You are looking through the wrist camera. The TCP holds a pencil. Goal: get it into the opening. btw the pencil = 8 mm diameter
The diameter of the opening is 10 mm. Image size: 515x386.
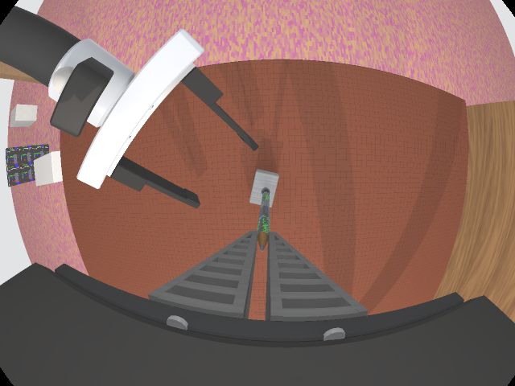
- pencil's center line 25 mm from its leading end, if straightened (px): [265, 196]

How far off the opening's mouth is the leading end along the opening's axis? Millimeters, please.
Hard to tell when looking along the axis: about 0 to 13 mm. A side view would help.
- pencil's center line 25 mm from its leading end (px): [265, 196]

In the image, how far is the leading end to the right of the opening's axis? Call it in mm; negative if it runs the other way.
0.8
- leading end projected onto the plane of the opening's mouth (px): [266, 191]
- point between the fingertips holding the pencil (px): [262, 238]

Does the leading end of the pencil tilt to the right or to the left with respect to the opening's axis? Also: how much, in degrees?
0°
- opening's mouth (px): [265, 191]
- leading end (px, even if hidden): [266, 192]
